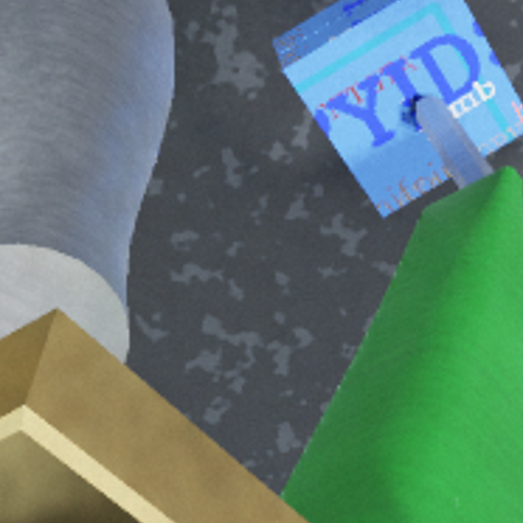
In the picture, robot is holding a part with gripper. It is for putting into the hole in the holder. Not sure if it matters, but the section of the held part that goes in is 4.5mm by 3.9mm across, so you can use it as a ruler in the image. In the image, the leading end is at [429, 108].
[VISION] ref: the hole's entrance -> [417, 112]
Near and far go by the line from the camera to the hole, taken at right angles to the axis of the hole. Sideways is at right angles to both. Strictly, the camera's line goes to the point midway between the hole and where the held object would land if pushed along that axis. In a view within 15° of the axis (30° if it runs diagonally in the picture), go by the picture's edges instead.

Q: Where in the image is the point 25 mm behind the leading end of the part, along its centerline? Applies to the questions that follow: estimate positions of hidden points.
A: [474, 177]

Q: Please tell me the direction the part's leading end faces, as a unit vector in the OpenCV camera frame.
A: [-0.23, -0.37, 0.90]

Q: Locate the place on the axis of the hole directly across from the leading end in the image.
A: [419, 116]

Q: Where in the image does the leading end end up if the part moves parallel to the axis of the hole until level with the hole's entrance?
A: [427, 105]

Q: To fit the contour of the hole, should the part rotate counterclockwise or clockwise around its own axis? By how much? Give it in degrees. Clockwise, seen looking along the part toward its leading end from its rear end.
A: Clockwise, 3°

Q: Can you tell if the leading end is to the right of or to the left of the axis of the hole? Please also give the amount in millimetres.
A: Right, 1.7 mm

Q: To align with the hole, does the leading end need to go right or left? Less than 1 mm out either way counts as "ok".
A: Left

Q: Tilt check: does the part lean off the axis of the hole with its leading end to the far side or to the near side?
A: Far side

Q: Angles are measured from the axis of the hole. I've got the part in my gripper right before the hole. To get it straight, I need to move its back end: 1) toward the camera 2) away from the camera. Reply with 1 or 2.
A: 2
